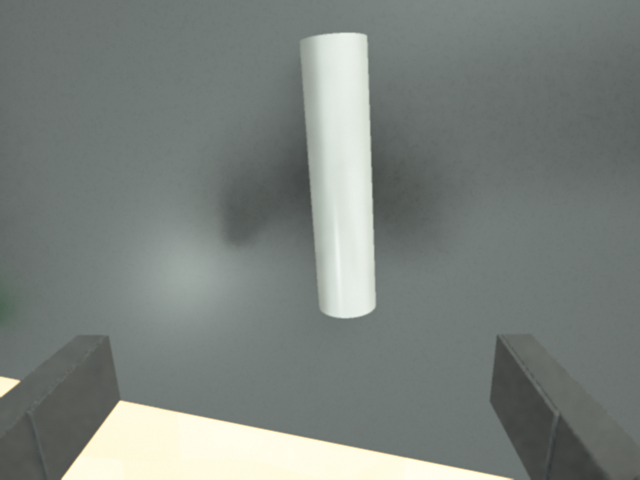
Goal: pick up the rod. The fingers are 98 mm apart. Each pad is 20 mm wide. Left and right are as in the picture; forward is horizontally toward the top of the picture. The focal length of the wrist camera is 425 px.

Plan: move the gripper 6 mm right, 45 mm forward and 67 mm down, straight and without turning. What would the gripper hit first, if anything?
The table
